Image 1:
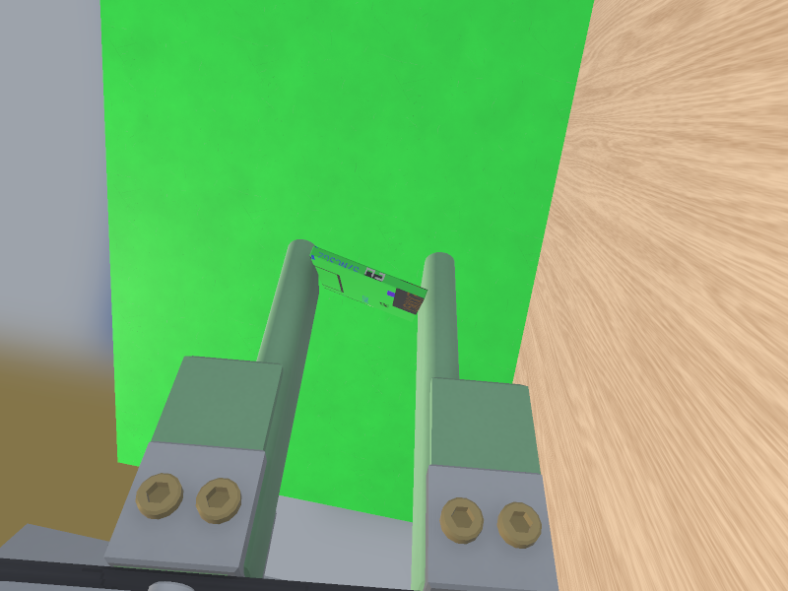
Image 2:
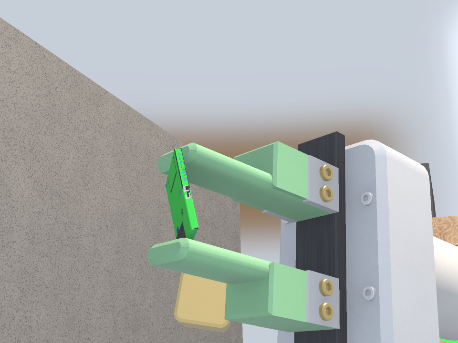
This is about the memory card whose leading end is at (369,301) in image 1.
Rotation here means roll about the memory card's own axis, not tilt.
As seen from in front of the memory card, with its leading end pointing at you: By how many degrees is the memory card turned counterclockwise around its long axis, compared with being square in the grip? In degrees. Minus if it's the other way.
16
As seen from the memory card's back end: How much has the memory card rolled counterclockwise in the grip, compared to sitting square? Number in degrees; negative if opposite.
-16
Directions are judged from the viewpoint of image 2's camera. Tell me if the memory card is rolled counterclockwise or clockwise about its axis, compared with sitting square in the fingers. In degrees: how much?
counterclockwise, 16°
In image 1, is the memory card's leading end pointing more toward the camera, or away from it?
away
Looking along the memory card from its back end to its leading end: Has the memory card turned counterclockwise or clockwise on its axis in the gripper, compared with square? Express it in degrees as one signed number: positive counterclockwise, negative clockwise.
-16
